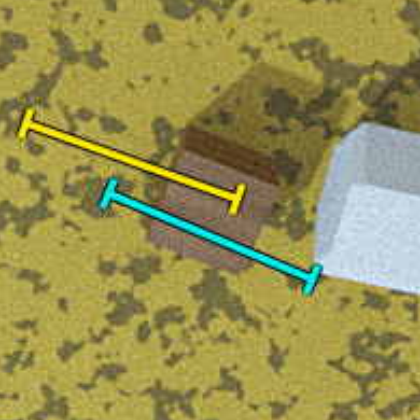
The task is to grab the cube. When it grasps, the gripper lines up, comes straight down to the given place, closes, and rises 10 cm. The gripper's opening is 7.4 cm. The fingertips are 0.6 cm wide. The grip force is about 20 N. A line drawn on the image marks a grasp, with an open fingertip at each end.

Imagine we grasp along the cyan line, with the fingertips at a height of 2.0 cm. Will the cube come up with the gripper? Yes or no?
Yes
